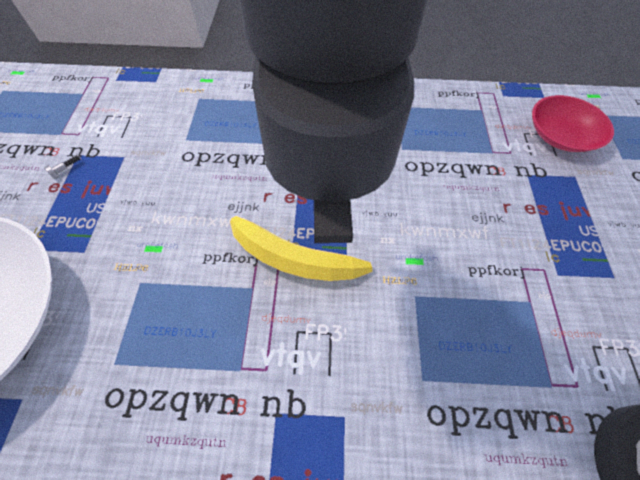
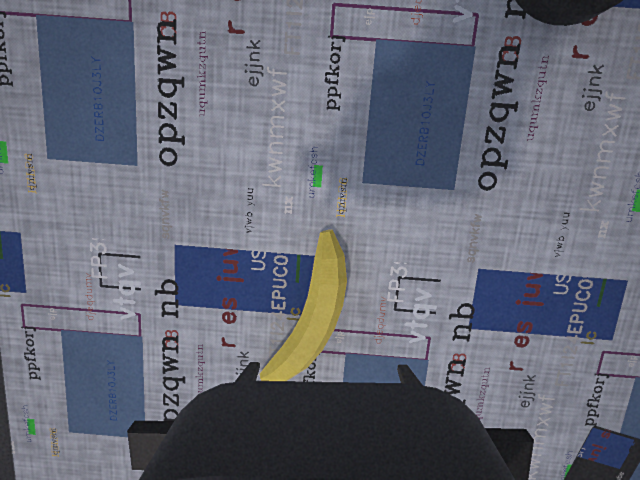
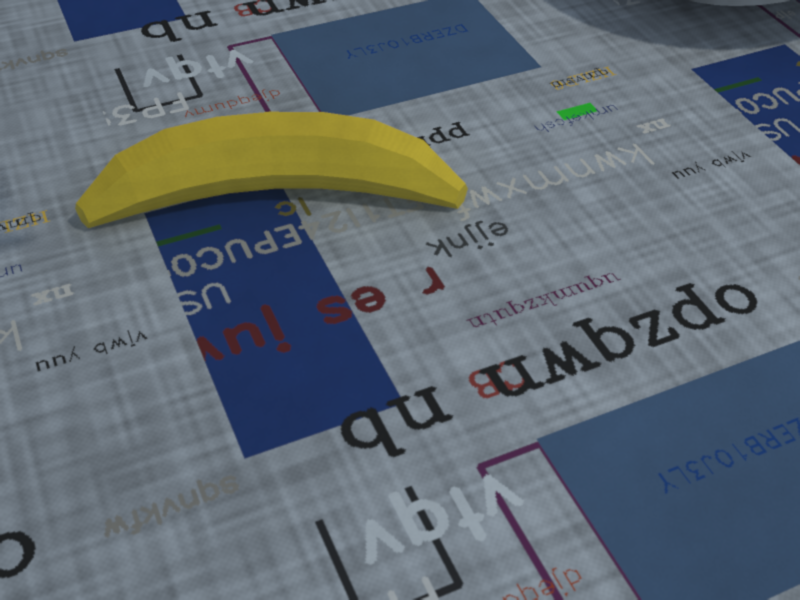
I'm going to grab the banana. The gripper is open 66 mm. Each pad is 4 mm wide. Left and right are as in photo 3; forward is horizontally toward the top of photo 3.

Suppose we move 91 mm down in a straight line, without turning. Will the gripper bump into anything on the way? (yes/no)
no
